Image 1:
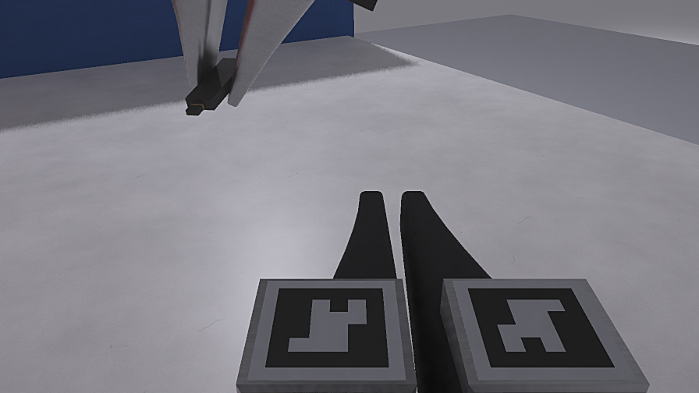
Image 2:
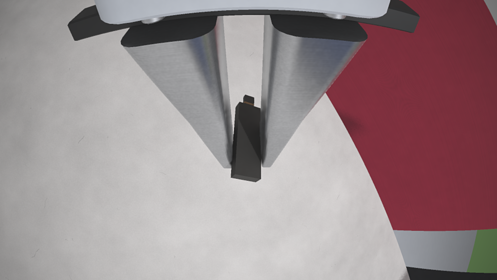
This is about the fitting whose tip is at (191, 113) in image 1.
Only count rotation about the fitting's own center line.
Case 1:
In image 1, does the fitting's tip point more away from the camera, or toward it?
Toward
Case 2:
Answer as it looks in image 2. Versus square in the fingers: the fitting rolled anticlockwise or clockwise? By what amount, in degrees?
Clockwise, 26°
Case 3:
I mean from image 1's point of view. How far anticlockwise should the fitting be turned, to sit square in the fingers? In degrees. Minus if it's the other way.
-26
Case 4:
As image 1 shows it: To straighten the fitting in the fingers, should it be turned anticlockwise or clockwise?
Clockwise
